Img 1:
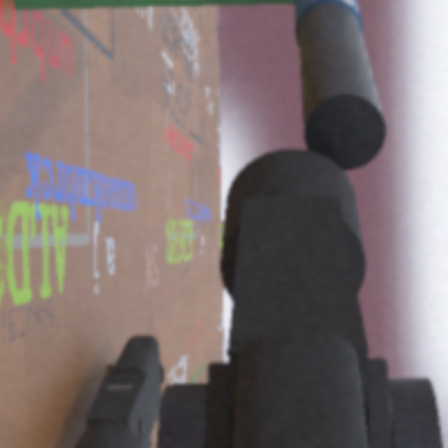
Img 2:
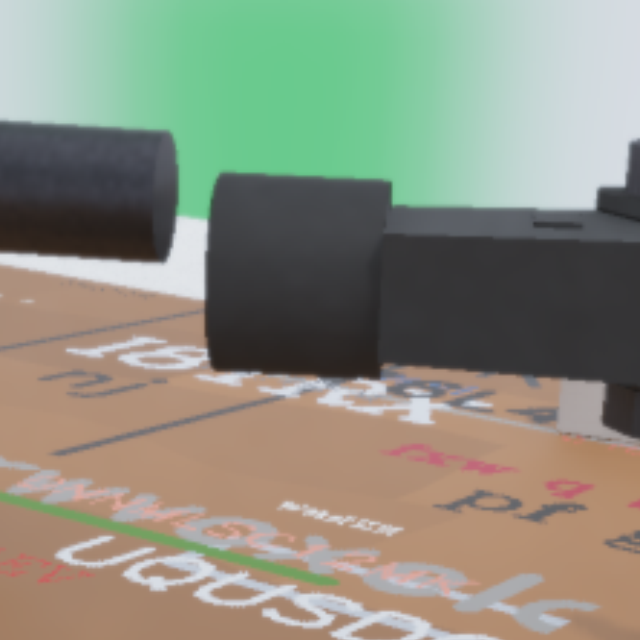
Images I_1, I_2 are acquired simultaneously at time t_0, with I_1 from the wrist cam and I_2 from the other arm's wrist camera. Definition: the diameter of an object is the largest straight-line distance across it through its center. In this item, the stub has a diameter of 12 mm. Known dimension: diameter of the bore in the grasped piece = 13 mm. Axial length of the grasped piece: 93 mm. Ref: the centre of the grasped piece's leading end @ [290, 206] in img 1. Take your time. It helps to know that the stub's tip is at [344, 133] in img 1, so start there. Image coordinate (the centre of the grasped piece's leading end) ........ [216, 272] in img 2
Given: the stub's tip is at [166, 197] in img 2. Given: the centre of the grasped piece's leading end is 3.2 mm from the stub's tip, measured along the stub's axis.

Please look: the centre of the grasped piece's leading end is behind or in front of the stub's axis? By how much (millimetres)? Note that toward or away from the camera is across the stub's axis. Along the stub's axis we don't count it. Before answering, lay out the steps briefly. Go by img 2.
Img 2: leading end at [216, 272], stub at [166, 197]
Img 1: leading end at [290, 206], stub at [344, 133]
Let g be the gap along the axis, d the offset away from img 2's camera, and s the offset downward in img 2
s ≈ 6.6 mm
In img 2 it looks 5.3 mm out along the axis: 0.98 g + 0.2 d = 5.3
In img 1 it looks 9.4 mm out along the axis: 0.38 g + 0.89 d - 0.26 s = 9.4
Solving: g = 3.1 mm, d = 11.2 mm
Answer: 11.2 mm behind

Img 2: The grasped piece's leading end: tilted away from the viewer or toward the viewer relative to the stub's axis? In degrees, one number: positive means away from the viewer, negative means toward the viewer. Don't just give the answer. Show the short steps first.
If it were straight, the grasped piece would be seen about 80° from end-on
It's seen about 83° from end-on
Its rear end leans 83 - 80 = 3° away from the viewer, so its leading end points toward the viewer
Answer: -3
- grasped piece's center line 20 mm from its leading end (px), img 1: [293, 282]
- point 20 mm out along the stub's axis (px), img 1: [354, 192]
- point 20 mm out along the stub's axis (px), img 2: [380, 212]
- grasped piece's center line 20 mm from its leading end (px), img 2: [418, 282]
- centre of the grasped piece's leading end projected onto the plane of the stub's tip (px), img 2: [185, 270]
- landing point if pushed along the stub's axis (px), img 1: [290, 197]
